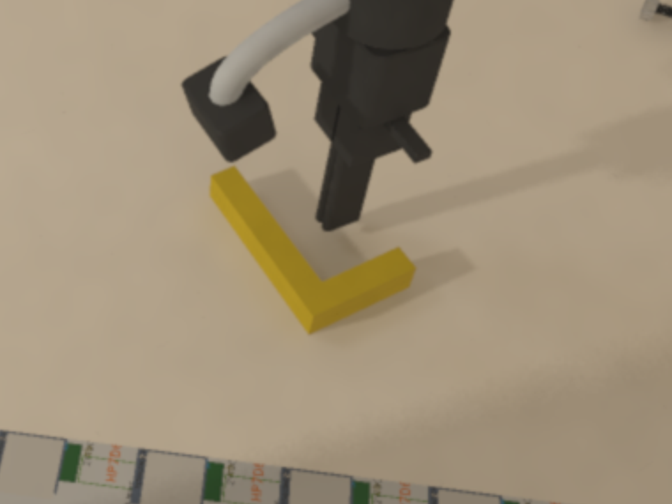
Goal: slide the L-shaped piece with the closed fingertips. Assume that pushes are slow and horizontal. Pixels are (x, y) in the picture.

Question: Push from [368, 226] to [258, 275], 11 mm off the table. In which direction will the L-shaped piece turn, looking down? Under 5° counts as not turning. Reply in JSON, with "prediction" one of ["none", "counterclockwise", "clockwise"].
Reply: {"prediction": "none"}
